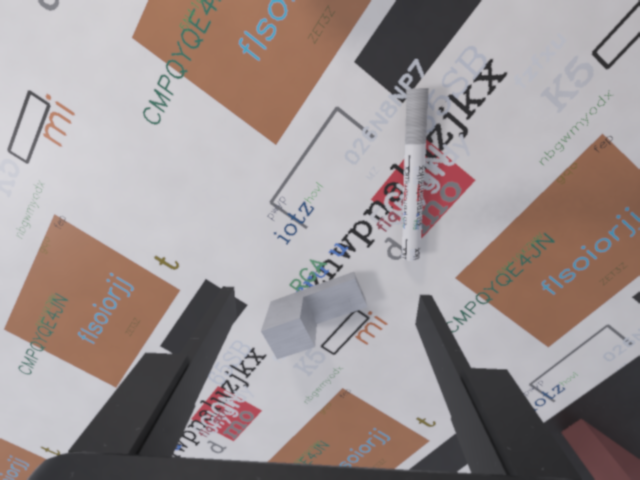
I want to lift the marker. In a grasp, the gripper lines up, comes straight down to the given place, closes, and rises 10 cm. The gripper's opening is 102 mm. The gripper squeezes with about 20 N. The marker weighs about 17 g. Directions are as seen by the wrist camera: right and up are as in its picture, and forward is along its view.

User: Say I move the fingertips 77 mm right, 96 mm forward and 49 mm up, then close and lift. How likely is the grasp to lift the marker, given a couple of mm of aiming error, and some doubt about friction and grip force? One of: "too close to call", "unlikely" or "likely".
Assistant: unlikely

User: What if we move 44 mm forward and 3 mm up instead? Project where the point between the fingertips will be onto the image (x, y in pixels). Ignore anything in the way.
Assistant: (324, 288)
